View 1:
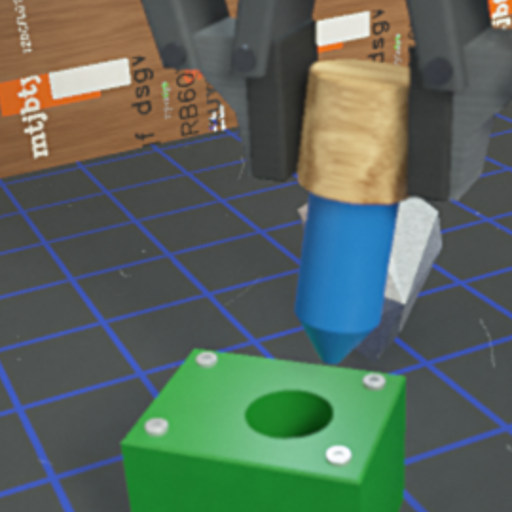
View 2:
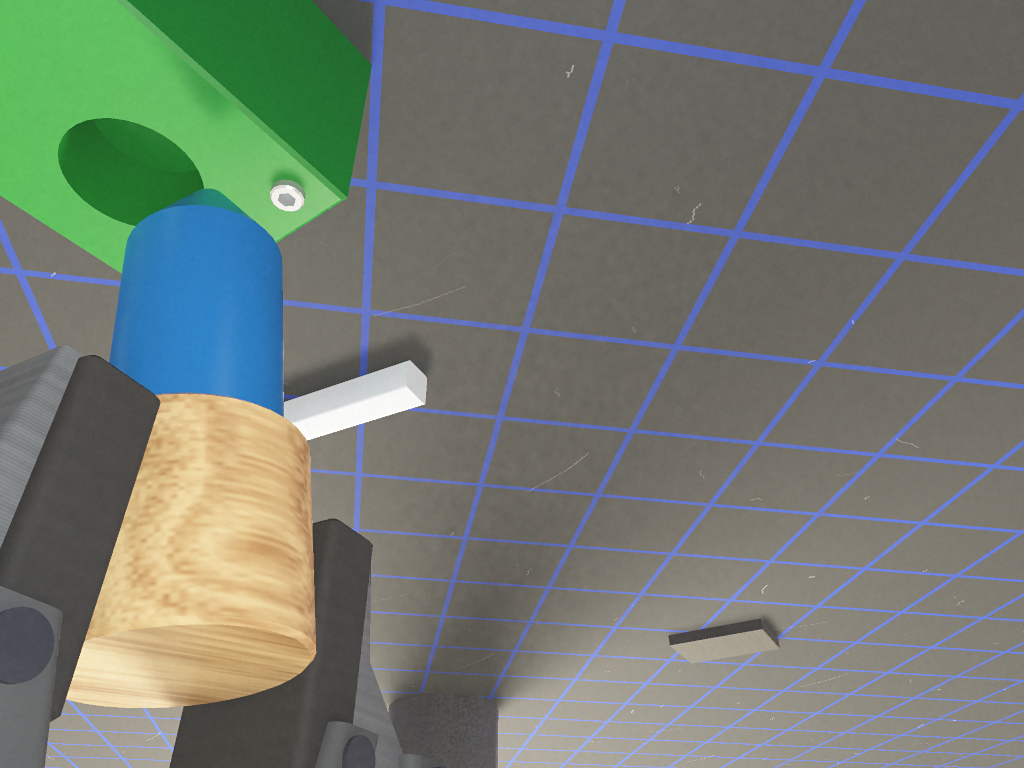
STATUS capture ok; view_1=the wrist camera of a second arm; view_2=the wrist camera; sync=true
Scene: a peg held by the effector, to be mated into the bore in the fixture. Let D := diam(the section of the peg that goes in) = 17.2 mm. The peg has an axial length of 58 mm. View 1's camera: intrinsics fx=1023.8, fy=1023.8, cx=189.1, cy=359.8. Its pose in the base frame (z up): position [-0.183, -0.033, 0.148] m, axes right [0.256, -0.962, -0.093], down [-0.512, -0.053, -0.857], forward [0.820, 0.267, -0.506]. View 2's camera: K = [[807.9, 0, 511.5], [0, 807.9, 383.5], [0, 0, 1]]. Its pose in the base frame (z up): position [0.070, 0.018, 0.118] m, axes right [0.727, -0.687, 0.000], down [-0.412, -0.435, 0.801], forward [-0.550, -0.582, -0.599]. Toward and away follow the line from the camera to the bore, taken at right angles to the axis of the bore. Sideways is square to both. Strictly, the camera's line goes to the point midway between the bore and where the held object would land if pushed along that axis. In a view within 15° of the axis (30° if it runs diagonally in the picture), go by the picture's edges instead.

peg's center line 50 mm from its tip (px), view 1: (366, 116)
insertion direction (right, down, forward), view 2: [0.00, -0.80, 0.60]
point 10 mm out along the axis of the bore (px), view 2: (110, 229)
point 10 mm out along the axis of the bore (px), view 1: (286, 371)
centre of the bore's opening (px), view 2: (132, 177)
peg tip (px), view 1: (330, 359)
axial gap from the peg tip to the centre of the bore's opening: 6.9 mm
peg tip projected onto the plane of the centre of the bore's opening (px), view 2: (222, 165)
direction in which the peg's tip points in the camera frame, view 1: [-0.07, 0.89, 0.46]

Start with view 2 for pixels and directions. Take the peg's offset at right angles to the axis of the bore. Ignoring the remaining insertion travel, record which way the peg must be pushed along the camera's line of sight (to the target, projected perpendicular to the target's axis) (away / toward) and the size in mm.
Away, 8.3 mm

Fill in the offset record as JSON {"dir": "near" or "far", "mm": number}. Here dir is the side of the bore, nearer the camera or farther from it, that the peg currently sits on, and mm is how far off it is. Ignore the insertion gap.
{"dir": "near", "mm": 8.3}
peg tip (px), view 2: (210, 200)
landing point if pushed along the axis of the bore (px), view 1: (331, 388)
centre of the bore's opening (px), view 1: (289, 413)

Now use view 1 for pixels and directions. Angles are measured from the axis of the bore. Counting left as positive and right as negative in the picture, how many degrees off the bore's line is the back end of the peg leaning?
-8.9°

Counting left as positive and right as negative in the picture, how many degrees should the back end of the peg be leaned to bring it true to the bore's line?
8.9°
